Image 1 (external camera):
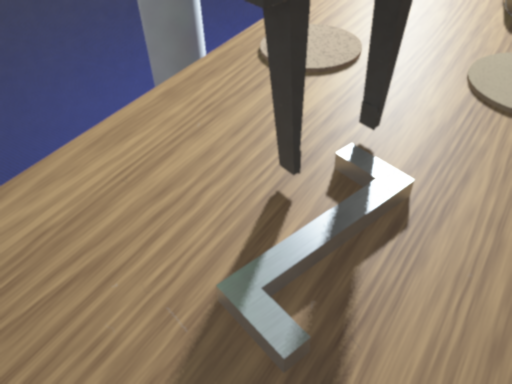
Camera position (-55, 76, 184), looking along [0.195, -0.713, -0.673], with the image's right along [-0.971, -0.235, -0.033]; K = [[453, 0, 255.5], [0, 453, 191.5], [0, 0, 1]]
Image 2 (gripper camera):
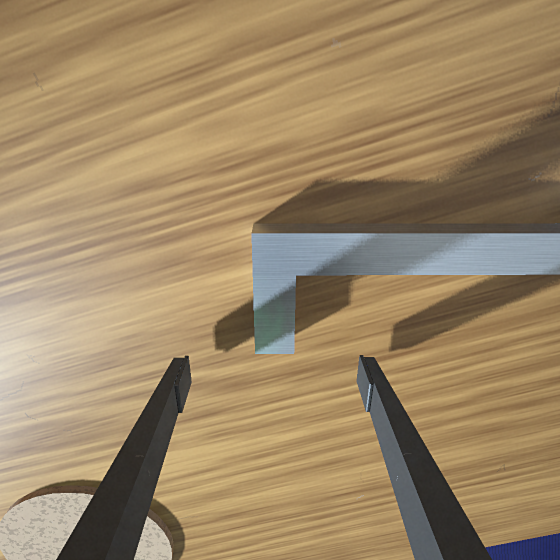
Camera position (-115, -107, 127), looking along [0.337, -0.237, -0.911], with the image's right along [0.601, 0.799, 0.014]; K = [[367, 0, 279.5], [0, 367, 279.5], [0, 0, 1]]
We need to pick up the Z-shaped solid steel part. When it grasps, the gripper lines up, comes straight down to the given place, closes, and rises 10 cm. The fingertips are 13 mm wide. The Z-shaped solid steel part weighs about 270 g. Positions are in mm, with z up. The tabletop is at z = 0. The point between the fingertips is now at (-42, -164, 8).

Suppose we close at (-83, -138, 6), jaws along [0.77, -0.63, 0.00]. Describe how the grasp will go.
A finger hits the Z-shaped solid steel part on the way in.
